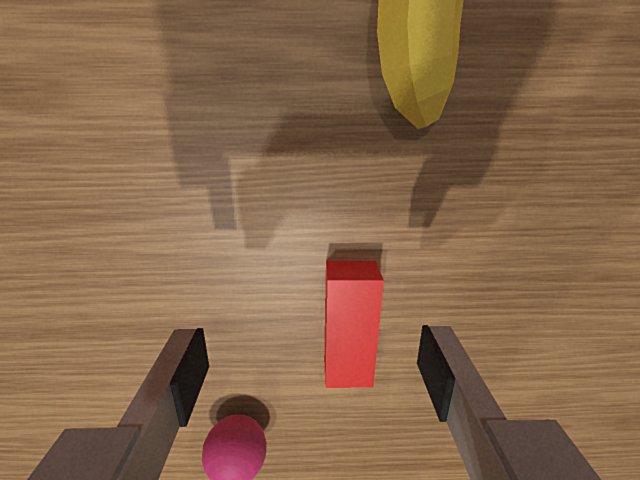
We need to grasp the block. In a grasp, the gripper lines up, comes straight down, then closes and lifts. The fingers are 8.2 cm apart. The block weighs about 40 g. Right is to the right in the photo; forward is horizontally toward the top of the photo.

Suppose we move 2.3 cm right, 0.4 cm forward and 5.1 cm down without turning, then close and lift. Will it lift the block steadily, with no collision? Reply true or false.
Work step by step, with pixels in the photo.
Open fingertips: (278, 273) and (434, 271)
Their height above the table: 1.4 cm
Way in: clear.
The fingers overlap it by 0.9 cm from their tips.
Width at the pads: 2.7 cm
Once gripped, the pads press on it head-on.
Weight: about 40 g
Center of mass: (350, 325), 3.3 cm horizontally from the middle of where it's gripped
The pads can hold that.
Answer: true

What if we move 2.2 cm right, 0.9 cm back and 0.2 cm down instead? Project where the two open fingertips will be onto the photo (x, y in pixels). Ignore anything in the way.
(267, 361) and (468, 358)

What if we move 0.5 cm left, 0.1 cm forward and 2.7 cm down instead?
(212, 305) and (391, 303)

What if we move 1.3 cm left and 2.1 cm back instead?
(181, 388) and (381, 385)

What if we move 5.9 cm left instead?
(51, 349) and (267, 346)
